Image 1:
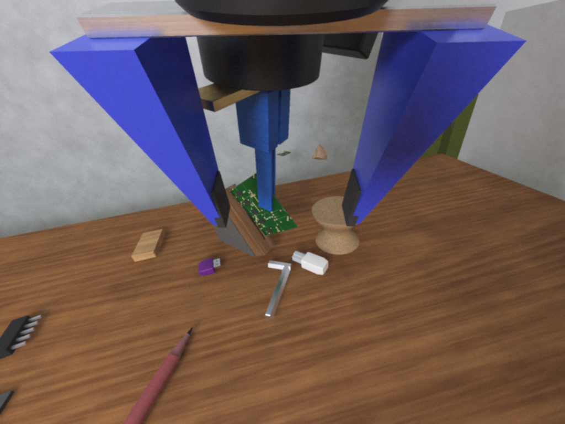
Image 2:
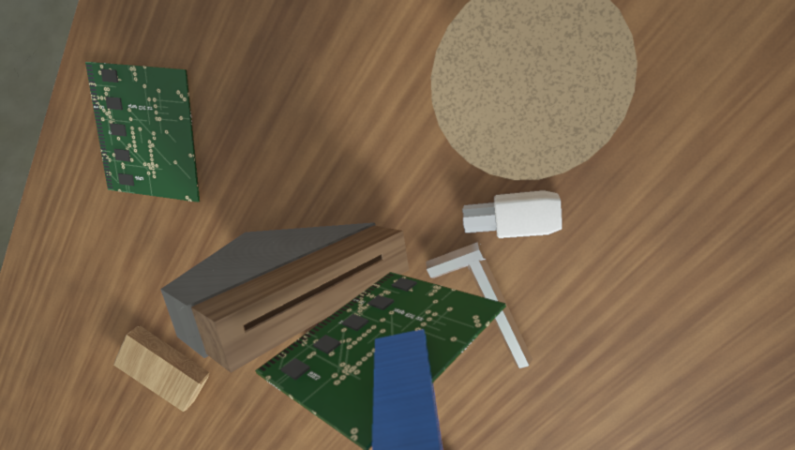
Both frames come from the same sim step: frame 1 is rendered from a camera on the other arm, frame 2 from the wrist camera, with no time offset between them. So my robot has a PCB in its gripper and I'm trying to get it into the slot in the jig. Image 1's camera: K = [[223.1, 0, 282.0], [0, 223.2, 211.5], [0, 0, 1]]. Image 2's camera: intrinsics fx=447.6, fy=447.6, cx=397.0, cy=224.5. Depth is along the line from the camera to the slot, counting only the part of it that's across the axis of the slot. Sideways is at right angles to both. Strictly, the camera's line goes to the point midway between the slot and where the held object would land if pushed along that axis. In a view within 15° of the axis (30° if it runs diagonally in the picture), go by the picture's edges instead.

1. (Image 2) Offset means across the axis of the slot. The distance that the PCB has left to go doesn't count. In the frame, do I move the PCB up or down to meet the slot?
up
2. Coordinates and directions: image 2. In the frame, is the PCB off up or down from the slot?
down
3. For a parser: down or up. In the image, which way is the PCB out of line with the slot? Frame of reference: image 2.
down
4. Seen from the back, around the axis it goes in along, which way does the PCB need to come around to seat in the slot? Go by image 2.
Clockwise
